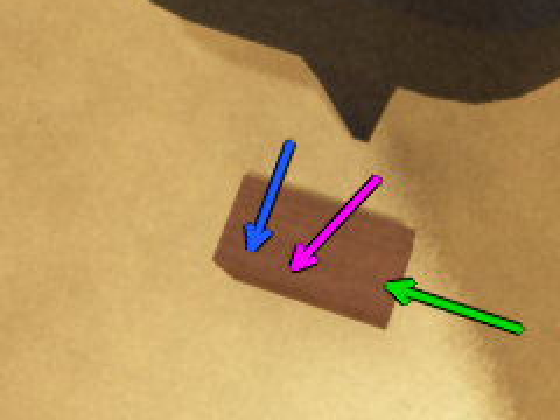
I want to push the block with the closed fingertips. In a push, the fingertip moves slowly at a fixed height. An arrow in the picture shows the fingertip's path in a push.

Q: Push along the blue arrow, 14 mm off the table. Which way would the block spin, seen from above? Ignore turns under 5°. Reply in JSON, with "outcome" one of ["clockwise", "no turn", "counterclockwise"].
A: {"outcome": "counterclockwise"}
